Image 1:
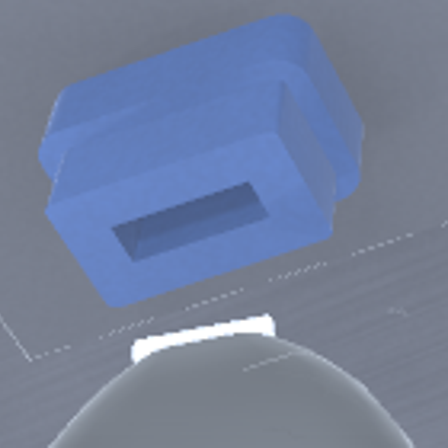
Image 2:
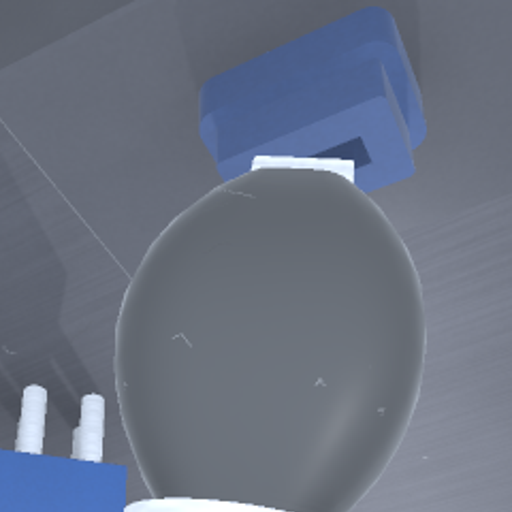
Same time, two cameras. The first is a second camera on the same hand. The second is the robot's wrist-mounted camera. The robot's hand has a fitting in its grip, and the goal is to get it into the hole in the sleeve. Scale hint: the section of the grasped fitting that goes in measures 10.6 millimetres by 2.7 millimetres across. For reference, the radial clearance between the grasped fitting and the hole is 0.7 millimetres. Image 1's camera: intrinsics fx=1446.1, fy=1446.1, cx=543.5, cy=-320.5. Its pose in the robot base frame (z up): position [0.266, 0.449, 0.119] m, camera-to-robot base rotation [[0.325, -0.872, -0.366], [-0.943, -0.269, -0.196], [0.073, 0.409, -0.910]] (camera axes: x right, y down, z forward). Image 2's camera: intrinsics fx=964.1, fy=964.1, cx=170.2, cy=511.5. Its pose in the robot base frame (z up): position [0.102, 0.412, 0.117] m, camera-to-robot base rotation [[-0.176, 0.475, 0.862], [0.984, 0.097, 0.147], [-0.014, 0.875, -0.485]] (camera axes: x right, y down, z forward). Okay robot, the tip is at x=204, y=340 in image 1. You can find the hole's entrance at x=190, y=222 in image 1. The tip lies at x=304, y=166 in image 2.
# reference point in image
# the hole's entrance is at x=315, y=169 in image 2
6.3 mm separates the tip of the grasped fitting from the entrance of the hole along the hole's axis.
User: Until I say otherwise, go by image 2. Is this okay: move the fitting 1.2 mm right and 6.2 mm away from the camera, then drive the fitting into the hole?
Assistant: No. Swing the fitting's back end 11.4° right and 3.2° toward the camera, pivoting on its tip. Turn it 20.9° counterclockwise, as seen from its back end. Then make that move, and push it straight in.

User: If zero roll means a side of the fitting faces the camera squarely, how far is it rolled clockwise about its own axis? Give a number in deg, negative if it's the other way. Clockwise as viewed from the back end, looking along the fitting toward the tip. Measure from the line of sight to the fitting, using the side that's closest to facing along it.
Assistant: -8.8
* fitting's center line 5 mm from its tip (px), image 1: x=208, y=389
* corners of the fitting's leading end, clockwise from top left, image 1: x=136, y=340, x=268, y=315, x=270, y=339, x=139, y=365
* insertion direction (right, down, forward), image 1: [-0.07, -0.41, 0.91]
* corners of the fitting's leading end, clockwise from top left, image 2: x=256, y=155, x=352, y=160, x=351, y=177, x=258, y=173
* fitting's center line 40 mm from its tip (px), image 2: x=240, y=502
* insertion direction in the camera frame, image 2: [0.01, -0.87, 0.48]
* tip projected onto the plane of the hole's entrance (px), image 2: x=301, y=126
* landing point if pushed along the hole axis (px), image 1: x=215, y=277
